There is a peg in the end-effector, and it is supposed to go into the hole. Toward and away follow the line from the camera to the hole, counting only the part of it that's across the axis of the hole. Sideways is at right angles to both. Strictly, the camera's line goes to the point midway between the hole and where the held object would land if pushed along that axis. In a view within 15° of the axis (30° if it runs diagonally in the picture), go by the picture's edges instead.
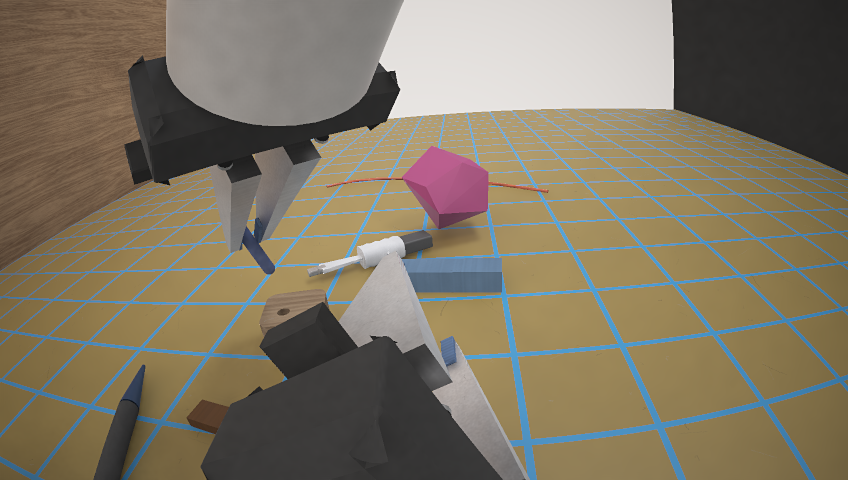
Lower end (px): (272, 272)
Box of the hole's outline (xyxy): [277, 308, 290, 315]
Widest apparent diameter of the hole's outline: 13 px
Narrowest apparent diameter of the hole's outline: 7 px
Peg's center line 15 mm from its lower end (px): (255, 250)
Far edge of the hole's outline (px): (282, 308)
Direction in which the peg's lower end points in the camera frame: [0.35, 0.75, 0.56]
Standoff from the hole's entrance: 19 mm
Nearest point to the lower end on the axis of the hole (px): (274, 277)
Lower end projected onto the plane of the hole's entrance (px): (281, 306)
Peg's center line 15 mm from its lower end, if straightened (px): (265, 244)
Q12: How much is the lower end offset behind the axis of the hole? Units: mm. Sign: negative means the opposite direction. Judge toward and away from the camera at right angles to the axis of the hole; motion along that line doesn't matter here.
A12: +6
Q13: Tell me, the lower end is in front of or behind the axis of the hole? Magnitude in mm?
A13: Behind, 6 mm
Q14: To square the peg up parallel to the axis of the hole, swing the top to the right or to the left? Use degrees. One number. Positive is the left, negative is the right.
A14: -19.7
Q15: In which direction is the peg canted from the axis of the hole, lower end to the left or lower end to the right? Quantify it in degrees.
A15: Right, 19.7°
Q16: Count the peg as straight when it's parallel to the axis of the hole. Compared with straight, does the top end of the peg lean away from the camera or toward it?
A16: toward
